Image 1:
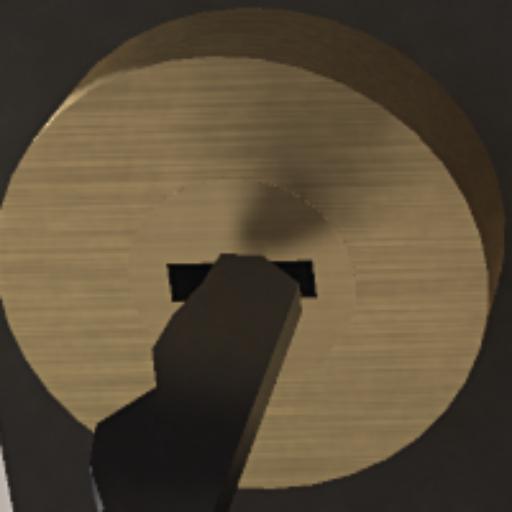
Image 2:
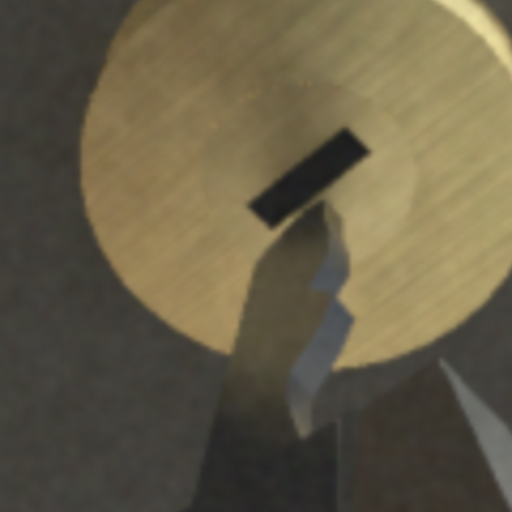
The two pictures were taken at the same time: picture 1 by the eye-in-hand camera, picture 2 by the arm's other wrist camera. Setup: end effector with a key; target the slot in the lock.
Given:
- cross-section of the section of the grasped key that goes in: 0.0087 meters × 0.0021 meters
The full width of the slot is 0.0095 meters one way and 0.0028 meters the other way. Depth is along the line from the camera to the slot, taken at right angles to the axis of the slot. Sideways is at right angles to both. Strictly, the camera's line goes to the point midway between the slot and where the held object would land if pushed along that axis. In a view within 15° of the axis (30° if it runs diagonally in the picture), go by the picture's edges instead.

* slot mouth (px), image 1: (242, 280)
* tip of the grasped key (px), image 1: (242, 268)
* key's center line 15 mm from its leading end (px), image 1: (172, 429)
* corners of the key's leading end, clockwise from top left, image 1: (219, 253), (261, 254), (264, 282), (222, 281)
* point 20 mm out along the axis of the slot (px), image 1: (140, 482)
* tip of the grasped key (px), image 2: (319, 218)
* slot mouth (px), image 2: (308, 178)
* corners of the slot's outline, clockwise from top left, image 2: (244, 204), (345, 124), (373, 152), (272, 231)
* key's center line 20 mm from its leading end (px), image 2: (287, 374)
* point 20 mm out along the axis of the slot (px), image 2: (292, 338)
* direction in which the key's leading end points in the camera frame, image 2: [0.12, -0.37, 0.92]
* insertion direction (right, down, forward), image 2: [0.07, -0.41, 0.91]
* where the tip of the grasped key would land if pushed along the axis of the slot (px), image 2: (320, 205)
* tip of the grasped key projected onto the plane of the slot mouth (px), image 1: (250, 252)
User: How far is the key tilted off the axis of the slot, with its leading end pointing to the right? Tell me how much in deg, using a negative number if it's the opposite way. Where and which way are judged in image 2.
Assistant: 3
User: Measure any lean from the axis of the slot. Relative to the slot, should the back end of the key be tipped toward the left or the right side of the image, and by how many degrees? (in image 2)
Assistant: Toward the right side, 3 degrees
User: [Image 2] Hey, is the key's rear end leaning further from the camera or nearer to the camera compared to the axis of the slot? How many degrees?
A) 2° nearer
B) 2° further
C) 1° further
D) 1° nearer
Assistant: A
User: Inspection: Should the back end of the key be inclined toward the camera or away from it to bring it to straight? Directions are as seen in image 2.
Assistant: The back end should be inclined 2° away from the camera.
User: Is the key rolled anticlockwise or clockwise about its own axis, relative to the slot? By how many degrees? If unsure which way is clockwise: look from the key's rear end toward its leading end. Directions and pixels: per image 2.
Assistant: clockwise, 3°
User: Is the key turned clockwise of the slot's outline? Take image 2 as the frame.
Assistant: Yes.
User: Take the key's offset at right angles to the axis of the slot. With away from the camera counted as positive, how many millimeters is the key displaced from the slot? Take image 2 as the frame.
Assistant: 2.0 mm
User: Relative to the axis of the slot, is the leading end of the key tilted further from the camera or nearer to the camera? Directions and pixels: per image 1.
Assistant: nearer
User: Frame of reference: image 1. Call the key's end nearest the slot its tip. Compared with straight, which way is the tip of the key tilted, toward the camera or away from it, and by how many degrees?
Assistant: Toward the camera, 3°
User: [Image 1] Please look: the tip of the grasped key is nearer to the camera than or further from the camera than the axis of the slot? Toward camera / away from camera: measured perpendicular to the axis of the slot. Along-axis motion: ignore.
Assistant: nearer
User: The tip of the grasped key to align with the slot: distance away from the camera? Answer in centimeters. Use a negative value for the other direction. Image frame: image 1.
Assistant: 0.22
